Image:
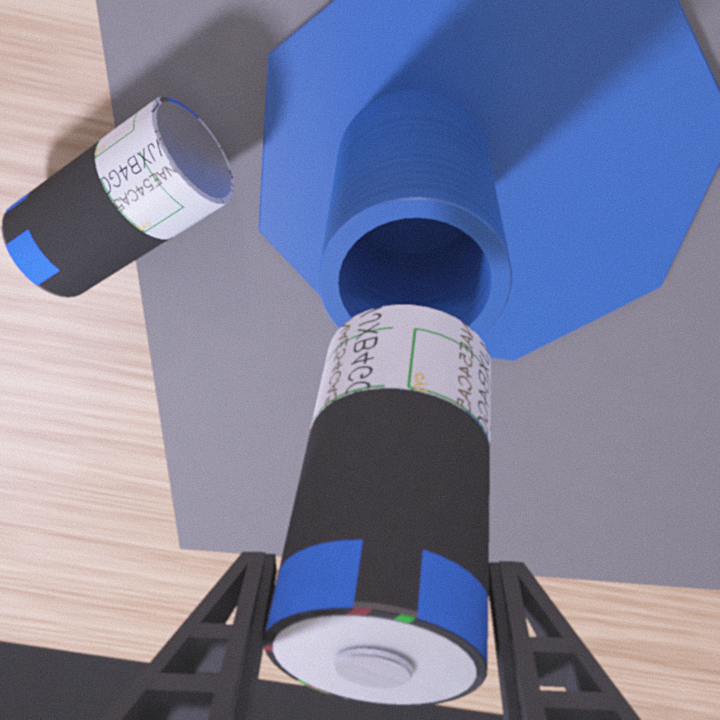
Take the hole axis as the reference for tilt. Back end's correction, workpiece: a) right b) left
a
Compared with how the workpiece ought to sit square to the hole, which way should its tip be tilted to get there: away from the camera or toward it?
Away from the camera
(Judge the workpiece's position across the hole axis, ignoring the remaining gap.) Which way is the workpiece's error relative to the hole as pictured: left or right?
Left
